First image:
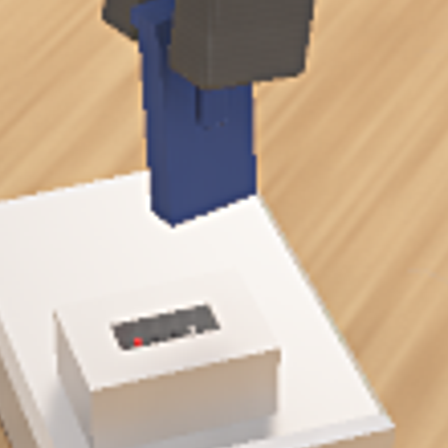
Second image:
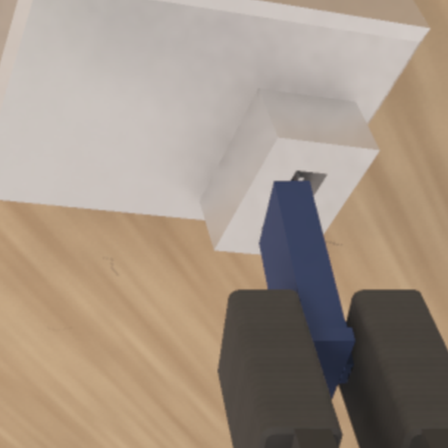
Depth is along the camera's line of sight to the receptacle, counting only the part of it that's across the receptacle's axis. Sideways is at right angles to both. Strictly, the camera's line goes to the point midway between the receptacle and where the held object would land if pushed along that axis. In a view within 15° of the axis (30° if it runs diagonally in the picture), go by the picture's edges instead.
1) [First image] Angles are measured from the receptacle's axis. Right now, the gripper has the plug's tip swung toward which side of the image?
Right
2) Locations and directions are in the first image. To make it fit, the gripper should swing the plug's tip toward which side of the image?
Left
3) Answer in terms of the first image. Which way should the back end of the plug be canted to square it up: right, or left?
It should be canted right.
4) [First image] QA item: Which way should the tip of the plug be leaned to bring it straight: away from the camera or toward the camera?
The tip should be leaned 5.9° away from the camera.
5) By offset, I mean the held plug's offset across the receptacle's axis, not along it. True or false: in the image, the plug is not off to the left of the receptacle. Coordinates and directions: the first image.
True
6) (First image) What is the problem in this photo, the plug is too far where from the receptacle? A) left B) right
B
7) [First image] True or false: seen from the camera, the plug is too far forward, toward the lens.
False
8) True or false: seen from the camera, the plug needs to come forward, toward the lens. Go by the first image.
True
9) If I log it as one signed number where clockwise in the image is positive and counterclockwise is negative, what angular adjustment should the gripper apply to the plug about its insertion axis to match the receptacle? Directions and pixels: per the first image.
14.6°
